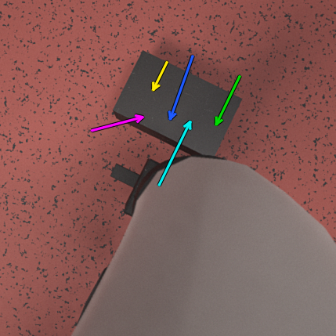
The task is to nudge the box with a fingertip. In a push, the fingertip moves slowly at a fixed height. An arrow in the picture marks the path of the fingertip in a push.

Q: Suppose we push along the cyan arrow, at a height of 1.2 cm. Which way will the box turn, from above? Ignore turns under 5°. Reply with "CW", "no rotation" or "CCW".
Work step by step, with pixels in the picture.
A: The push goes from [159, 184] to [190, 121].
In the picture, it goes mostly up.
The center of mass is at [173, 109].
The push's line passes right of the center of mass.
Pushing up, right of the center of mass, turns it counterclockwise.
Answer: CCW
